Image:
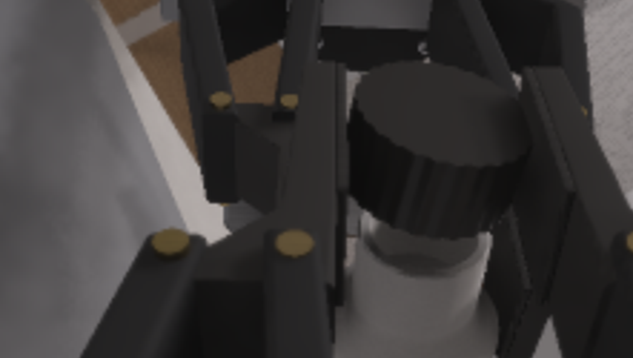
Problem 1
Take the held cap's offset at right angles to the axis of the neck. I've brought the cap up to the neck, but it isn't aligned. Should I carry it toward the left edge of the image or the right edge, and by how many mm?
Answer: The right edge, 1.5 mm
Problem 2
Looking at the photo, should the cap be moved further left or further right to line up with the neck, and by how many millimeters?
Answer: Further right, 1.5 mm
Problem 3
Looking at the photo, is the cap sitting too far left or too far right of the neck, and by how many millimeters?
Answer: Too far left, 1.5 mm
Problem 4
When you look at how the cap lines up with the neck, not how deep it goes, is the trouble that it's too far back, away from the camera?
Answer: No
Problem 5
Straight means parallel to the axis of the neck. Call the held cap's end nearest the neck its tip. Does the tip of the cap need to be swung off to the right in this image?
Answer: Yes.
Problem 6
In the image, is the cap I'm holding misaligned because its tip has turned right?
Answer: No
